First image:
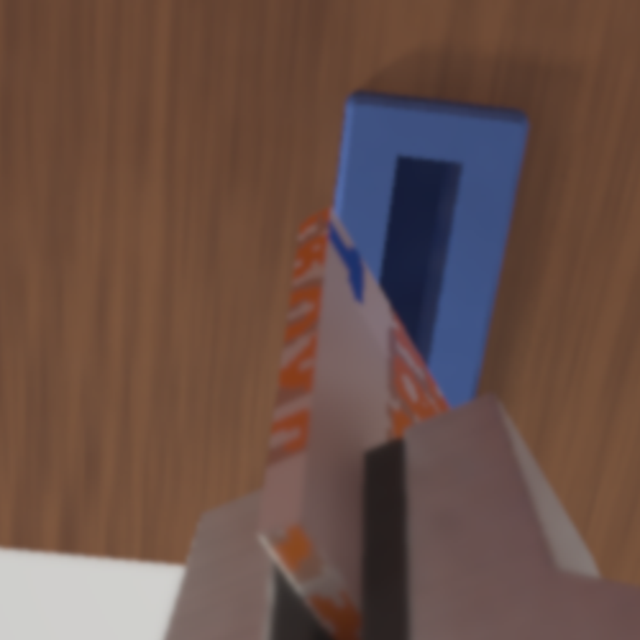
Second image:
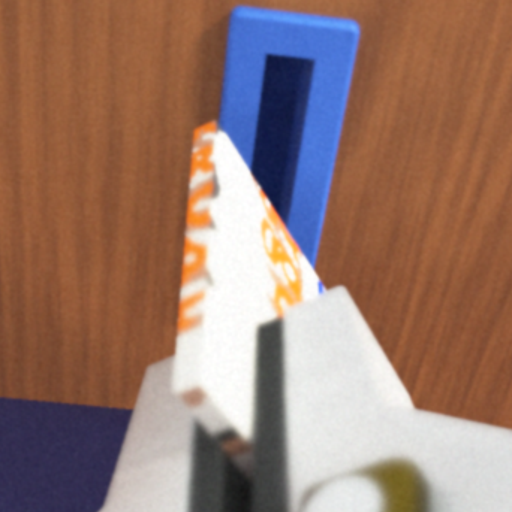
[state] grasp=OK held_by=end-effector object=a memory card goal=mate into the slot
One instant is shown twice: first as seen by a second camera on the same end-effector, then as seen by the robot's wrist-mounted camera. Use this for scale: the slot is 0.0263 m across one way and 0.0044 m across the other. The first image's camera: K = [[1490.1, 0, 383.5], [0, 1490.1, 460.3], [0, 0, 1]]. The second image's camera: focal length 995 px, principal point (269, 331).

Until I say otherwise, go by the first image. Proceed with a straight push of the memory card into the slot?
No. Tilt the memory card's rear end 2° away from the camera, pivoting on its leading end. Roll it 35° clockwise, as seen from its rear end. Shift the memory card 0.0012 m away from the camera. Then guide it straight in.
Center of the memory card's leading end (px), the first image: (407, 364)
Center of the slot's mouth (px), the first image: (403, 337)
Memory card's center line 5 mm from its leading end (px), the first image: (407, 405)
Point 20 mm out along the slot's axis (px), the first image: (408, 521)
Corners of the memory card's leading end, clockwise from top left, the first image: (301, 219), (331, 204), (501, 493), (473, 504)
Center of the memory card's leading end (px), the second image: (270, 223)
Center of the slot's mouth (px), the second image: (271, 183)
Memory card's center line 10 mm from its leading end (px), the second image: (271, 291)
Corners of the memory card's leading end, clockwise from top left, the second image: (194, 128), (215, 118), (335, 304), (316, 312)
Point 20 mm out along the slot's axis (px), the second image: (271, 312)
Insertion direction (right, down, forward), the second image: [0.00, -0.64, 0.77]
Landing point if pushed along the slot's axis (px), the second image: (270, 193)
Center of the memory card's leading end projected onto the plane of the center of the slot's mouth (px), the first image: (405, 322)
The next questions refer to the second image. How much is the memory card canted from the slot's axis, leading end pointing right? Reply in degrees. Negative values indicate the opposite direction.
-1
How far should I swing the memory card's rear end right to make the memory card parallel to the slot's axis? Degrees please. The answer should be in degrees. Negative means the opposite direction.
-1
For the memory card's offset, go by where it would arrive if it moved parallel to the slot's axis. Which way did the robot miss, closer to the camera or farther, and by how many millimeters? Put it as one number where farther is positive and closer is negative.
+1.2 mm
